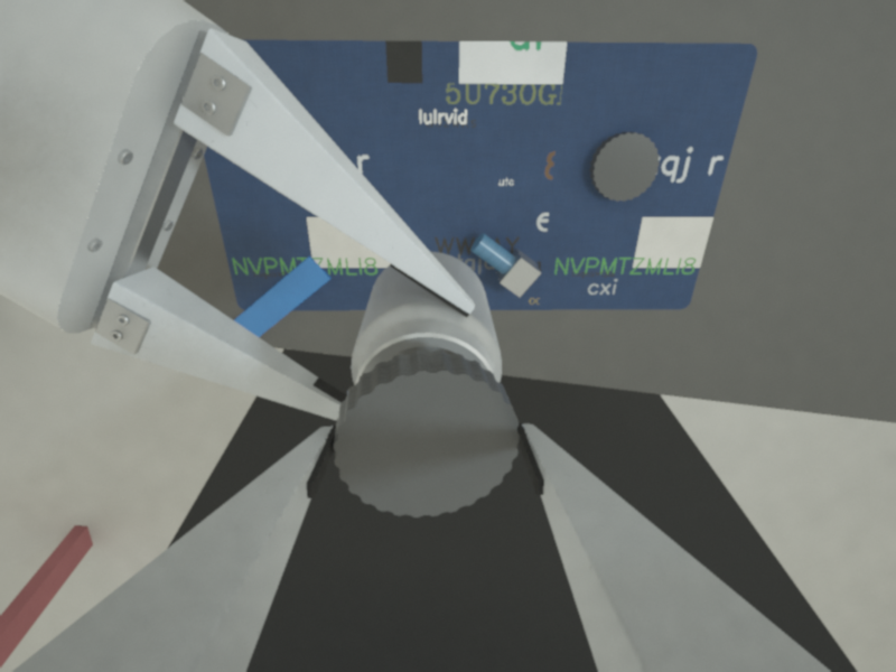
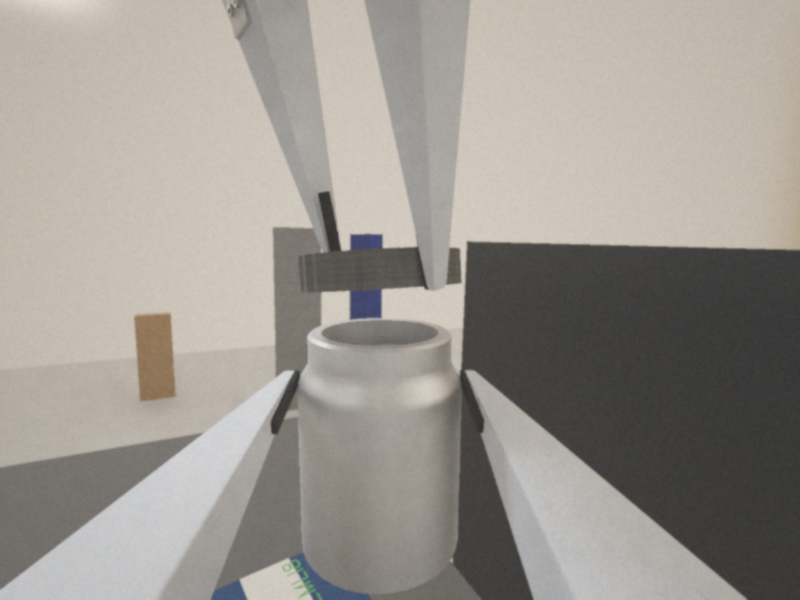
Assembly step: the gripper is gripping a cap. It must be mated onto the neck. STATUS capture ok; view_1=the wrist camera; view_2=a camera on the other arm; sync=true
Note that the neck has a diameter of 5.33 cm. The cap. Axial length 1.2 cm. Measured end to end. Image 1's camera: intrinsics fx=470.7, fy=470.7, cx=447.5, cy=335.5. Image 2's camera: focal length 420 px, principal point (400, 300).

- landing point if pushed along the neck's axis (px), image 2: (380, 331)
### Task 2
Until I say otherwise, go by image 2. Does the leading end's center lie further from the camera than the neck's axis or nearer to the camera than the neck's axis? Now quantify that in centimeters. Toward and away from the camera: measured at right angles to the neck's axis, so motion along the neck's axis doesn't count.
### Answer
0.0 cm
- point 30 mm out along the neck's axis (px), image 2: (380, 250)
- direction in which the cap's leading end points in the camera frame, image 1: [-0.14, -0.46, 0.88]
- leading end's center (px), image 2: (380, 287)
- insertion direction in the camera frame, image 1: [-0.03, -0.46, 0.89]
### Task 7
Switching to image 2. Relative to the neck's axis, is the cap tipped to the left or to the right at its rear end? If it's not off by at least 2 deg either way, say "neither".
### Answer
left
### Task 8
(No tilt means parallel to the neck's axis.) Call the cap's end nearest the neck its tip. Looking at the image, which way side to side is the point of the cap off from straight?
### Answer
Right
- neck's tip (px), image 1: (426, 397)
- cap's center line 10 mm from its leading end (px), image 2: (379, 260)
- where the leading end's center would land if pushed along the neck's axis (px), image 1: (426, 398)
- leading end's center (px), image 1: (425, 426)
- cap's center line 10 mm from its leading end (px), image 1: (428, 445)
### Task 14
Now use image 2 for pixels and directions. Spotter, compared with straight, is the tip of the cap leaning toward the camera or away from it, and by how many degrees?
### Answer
Toward the camera, 5°
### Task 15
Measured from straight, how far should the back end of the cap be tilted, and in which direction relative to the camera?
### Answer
5°, toward the camera
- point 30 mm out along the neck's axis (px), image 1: (425, 452)
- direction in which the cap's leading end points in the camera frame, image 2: [0.06, 1.00, 0.05]
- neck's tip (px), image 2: (380, 331)
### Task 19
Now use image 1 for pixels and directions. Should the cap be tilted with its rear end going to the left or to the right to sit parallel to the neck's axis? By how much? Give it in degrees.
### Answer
6 deg left
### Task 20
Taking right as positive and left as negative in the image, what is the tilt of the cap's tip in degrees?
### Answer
-6°
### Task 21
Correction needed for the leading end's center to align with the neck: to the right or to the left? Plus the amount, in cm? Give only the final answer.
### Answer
0.0 cm
